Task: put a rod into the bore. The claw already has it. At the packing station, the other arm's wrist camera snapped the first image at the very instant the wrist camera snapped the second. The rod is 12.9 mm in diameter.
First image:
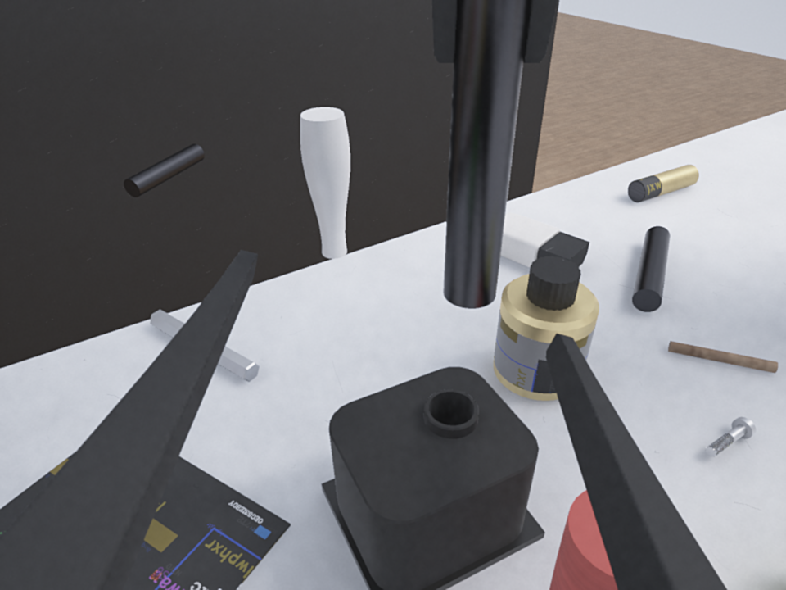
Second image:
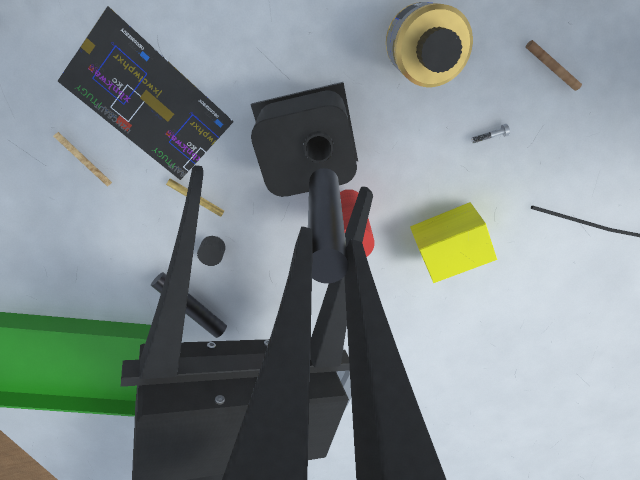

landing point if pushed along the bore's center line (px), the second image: (322, 150)
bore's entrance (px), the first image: (451, 408)
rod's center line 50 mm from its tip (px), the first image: (486, 81)
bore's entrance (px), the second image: (318, 148)

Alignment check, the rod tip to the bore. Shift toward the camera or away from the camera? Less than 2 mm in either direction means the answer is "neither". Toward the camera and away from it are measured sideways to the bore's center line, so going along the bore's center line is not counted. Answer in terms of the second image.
neither

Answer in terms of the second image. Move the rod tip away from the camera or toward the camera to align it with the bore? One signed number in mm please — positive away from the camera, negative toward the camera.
-1
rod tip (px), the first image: (469, 292)
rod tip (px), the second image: (323, 182)
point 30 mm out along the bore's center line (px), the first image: (457, 327)

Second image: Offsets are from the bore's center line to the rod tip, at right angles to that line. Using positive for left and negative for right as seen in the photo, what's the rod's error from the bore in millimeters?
-2 mm

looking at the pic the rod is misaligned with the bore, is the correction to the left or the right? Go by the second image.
to the left
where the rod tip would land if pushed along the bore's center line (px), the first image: (460, 409)
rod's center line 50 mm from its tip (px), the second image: (326, 240)

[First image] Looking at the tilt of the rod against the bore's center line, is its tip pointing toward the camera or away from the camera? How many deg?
0°
